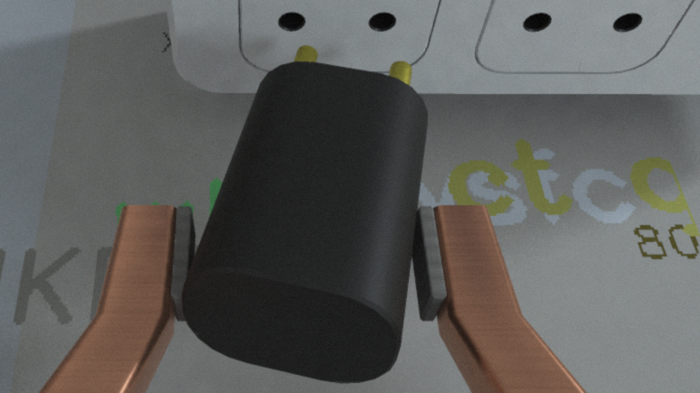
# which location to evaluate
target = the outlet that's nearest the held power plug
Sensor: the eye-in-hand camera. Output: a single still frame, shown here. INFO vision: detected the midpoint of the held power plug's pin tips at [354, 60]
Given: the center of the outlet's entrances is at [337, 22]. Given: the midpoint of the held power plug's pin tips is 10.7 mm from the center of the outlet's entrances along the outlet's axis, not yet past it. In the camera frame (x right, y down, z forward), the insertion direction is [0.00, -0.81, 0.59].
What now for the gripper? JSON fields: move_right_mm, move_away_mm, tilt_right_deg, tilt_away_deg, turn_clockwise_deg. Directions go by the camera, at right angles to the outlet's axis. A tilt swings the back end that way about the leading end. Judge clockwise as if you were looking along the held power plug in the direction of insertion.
{"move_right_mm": -2.8, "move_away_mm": -0.3, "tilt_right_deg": 12, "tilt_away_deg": 12, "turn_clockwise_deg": 0}
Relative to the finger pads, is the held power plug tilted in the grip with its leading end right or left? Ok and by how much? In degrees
14 degrees right
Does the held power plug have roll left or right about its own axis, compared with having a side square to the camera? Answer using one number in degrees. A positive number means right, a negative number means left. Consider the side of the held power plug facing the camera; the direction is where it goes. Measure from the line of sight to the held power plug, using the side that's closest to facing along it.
-5
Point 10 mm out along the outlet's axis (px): [340, 57]
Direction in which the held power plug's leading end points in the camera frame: [0.24, -0.67, 0.70]
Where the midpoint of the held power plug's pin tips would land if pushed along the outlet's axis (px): [350, 21]
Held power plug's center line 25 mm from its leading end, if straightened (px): [364, 163]
